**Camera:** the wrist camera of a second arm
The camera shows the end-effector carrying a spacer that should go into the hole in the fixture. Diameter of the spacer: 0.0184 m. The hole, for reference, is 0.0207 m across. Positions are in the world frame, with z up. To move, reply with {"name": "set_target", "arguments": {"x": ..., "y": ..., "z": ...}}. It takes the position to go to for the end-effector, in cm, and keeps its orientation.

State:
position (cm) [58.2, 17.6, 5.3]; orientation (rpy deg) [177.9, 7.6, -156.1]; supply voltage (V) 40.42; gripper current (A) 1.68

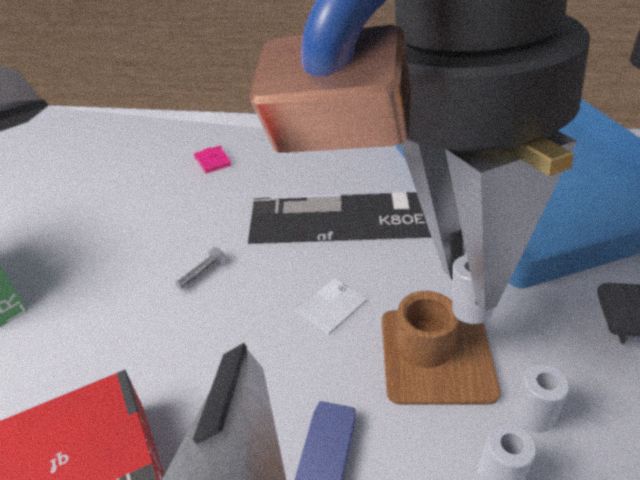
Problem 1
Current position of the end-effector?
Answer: [58.2, 17.6, 5.3]
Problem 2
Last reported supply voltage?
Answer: 40.42 V
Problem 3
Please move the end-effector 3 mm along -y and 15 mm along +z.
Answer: {"name": "set_target", "arguments": {"x": 58.2, "y": 17.3, "z": 6.8}}
